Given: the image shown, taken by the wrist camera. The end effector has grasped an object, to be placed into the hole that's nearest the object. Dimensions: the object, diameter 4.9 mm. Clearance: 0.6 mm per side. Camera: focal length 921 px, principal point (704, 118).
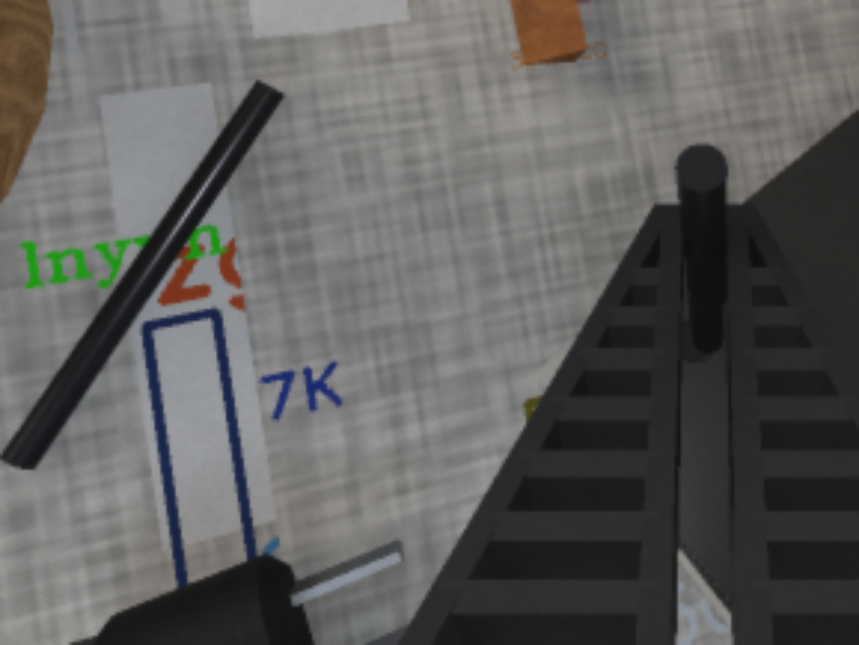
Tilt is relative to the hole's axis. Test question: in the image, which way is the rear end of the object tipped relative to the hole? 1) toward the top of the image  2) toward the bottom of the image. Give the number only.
1
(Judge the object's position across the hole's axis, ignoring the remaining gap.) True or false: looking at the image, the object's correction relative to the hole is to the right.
False
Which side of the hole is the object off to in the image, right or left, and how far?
Right, 1.5 mm
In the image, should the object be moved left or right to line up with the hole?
Left
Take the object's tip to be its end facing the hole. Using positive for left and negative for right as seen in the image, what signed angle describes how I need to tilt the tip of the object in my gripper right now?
10°
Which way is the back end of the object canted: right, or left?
It's canted left.
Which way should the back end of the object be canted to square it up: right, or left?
It should be canted right.
